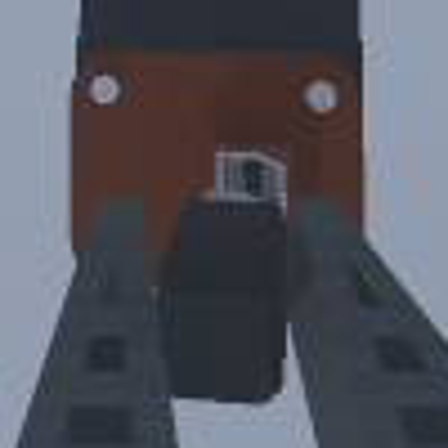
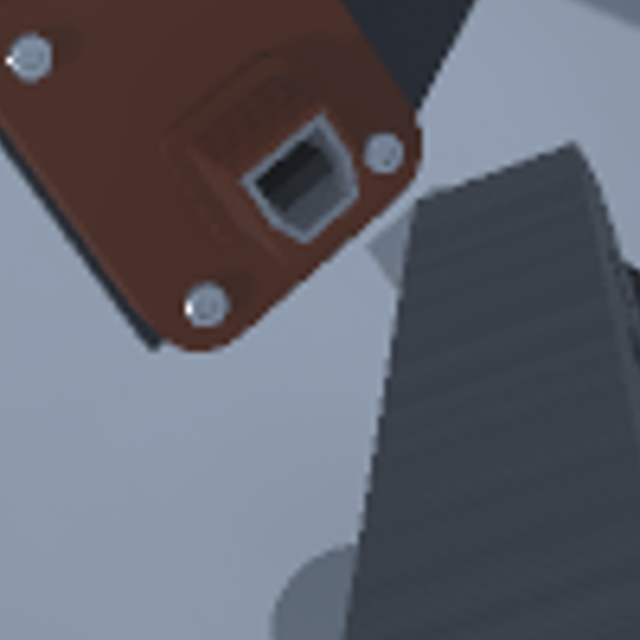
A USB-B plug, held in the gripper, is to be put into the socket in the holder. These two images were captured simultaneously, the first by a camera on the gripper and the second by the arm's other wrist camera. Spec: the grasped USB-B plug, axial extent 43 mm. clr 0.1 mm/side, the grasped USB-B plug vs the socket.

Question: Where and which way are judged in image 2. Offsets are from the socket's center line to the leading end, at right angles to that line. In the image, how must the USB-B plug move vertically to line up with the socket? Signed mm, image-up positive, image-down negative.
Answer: -0.9 mm

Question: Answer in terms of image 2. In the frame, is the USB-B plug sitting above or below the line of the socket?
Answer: Above

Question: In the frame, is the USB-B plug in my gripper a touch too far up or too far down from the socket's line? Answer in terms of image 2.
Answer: up
